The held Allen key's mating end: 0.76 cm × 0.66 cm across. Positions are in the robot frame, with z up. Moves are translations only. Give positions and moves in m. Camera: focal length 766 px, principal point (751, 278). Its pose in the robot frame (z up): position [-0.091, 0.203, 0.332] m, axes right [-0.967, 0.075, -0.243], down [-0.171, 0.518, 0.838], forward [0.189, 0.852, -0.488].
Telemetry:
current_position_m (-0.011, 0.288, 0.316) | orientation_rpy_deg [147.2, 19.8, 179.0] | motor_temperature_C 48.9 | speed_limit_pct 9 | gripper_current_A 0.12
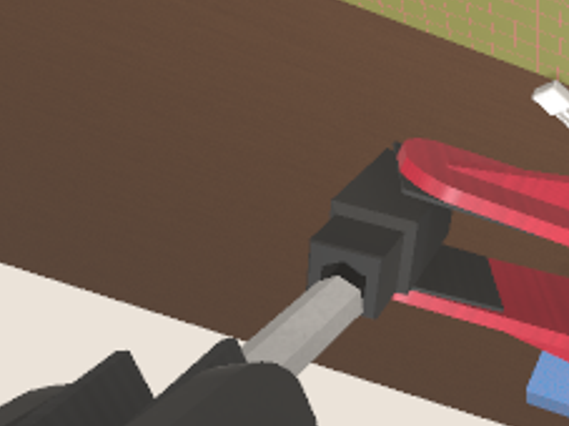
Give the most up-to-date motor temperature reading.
48.9 C
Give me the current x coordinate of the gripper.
-0.011
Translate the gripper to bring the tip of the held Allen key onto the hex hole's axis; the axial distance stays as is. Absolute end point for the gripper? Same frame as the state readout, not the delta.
(-0.006, 0.291, 0.319)
